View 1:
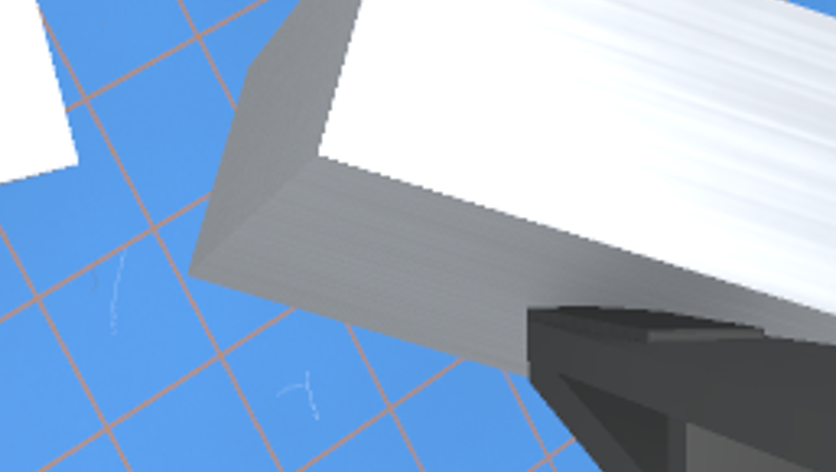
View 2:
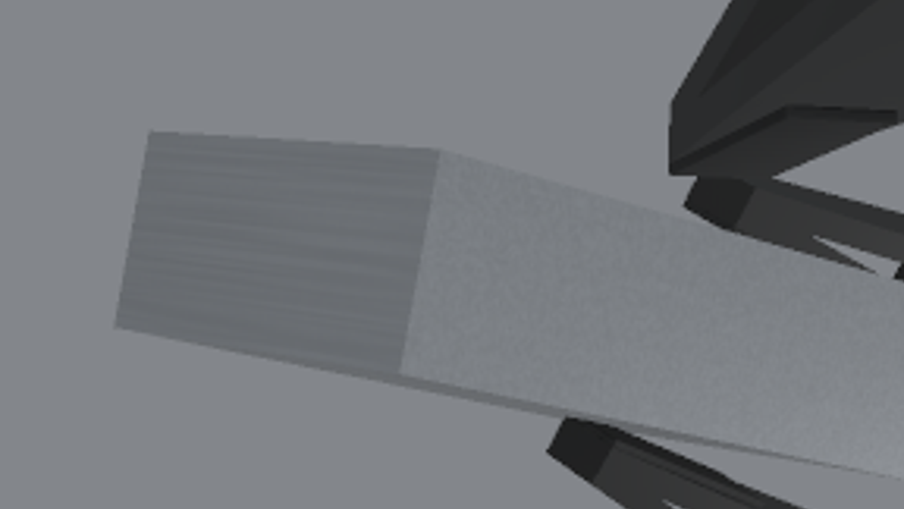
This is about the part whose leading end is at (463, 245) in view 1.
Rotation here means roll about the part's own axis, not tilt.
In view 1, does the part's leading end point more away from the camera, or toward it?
Away
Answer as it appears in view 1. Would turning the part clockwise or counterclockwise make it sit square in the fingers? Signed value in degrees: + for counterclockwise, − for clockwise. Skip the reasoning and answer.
17
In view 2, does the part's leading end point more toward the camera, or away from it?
Toward
